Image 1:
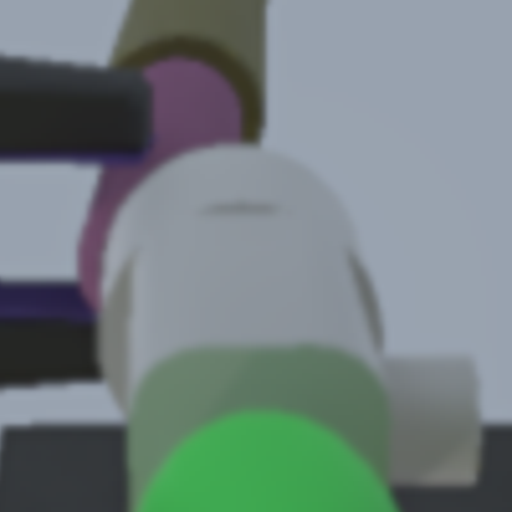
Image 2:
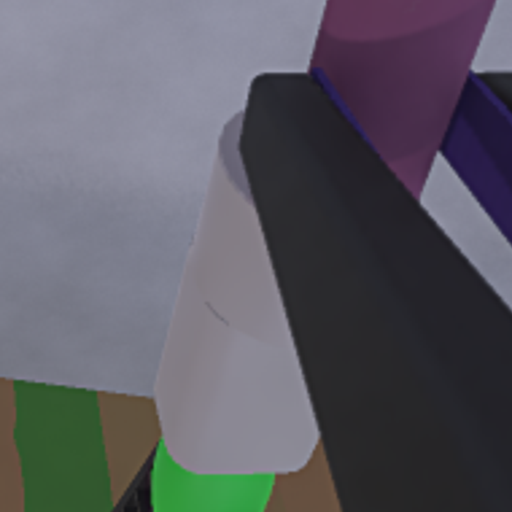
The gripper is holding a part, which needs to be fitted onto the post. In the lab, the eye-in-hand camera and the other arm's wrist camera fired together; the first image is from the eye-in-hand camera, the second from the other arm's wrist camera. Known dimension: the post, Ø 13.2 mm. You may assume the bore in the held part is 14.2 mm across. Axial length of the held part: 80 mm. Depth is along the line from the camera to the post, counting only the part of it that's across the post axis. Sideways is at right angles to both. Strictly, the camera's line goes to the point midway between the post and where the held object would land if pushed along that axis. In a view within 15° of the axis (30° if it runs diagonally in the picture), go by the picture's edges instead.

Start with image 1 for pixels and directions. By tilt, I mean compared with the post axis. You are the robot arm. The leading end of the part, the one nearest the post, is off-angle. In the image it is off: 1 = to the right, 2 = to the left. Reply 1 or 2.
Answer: 2
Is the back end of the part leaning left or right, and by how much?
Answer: Right, 3°
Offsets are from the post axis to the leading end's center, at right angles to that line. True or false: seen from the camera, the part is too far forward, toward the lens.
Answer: True
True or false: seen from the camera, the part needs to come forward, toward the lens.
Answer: False
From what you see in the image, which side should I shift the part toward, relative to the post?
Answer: The left
